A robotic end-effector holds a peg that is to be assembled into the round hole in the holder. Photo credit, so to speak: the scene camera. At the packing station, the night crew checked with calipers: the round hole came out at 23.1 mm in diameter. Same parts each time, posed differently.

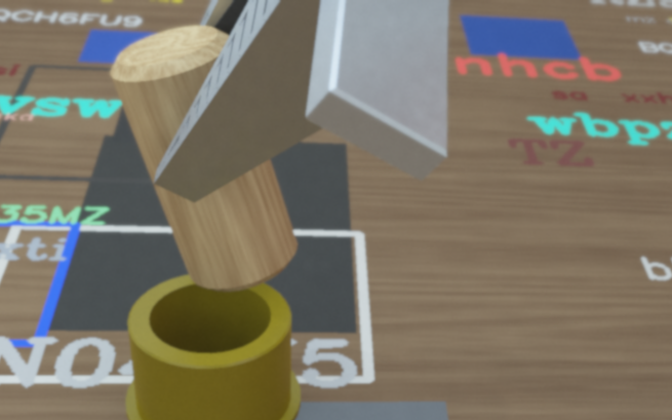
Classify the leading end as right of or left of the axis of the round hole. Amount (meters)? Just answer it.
0.0073 m right

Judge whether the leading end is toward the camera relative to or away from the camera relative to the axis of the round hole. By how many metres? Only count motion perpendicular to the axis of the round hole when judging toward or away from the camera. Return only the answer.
0.0128 m away

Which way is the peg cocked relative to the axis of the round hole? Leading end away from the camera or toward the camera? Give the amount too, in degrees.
6° toward

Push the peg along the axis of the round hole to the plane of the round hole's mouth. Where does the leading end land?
(246, 277)

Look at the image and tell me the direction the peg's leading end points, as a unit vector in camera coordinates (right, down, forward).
[0.19, 0.82, 0.54]

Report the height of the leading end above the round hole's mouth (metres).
0.0028

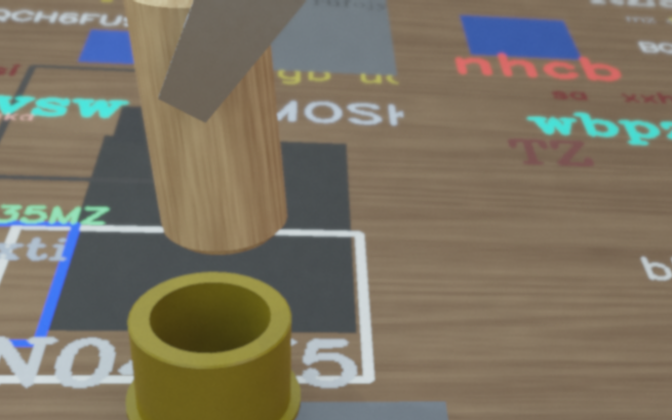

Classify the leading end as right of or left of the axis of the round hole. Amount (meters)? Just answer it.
0.0036 m right

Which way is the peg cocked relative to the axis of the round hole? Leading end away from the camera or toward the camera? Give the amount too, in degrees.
2° toward

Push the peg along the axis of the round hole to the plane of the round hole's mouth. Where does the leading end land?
(229, 317)

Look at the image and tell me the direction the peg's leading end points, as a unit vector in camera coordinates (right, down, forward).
[-0.02, 0.82, 0.57]

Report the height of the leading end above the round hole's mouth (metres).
0.0205

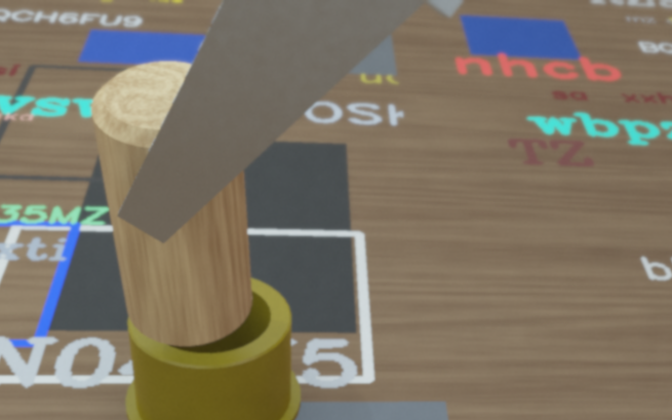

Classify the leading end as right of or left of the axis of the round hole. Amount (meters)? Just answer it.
0.0035 m left

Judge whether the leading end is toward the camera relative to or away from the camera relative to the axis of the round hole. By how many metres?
0.0061 m toward

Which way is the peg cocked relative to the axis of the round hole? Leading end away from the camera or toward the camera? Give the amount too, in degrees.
9° away

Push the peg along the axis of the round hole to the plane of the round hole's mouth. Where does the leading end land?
(193, 336)

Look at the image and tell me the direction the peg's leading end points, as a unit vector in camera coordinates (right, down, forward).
[-0.09, 0.71, 0.70]

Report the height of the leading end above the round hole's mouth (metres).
0.0065

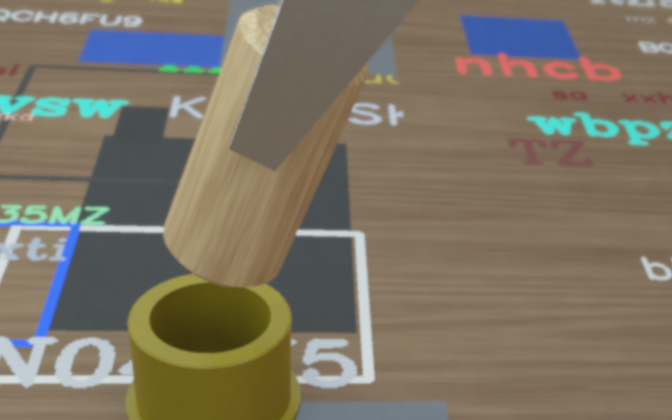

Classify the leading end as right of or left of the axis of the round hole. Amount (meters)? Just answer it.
0.0023 m right

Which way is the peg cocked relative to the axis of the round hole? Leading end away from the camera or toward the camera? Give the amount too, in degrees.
5° away

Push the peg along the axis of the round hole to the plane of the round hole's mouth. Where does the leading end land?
(222, 316)

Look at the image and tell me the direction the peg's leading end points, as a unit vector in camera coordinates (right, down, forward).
[-0.43, 0.73, 0.53]

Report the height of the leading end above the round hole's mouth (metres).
0.0145

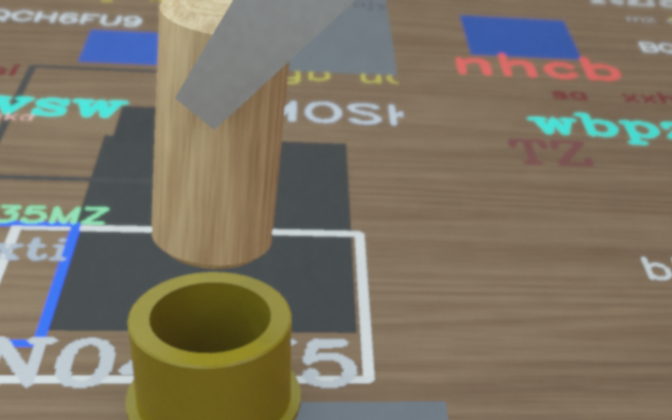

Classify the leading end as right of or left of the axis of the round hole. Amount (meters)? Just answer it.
0.0009 m right

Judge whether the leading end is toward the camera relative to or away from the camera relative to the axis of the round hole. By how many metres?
0.0066 m away

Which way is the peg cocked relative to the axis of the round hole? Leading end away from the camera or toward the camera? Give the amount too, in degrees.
3° toward

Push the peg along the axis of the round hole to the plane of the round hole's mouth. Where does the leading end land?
(214, 296)

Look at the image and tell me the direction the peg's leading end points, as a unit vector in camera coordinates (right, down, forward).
[-0.18, 0.84, 0.52]

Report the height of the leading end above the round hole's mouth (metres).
0.0124

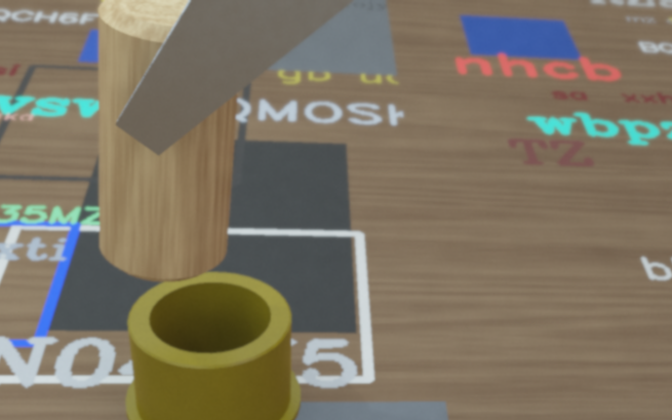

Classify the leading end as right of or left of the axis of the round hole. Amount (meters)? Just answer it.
0.0078 m left

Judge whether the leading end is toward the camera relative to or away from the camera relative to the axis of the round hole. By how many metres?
0.0008 m toward

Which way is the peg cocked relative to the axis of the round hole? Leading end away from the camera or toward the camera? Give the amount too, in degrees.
1° toward

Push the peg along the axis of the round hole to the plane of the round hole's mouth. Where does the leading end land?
(169, 321)

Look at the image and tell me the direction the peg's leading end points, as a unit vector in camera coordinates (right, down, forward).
[-0.18, 0.81, 0.55]

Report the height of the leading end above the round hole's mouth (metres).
0.0155
